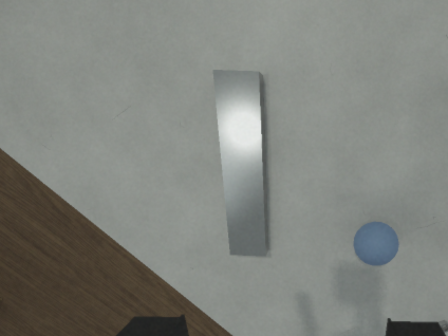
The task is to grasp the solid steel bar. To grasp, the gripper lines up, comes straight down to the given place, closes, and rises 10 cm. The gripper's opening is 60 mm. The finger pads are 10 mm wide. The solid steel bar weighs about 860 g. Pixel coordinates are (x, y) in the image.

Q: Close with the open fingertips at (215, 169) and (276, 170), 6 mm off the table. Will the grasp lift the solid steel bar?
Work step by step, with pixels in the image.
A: Way in: clear.
The fingers overlap it by 11 mm from their tips.
Width at the pads: 38 mm
Once gripped, the pads press on it head-on.
Weight: about 860 g
Center of mass: (245, 173), 3 mm horizontally from the middle of where it's gripped
The pads can hold that.
Answer: Yes.
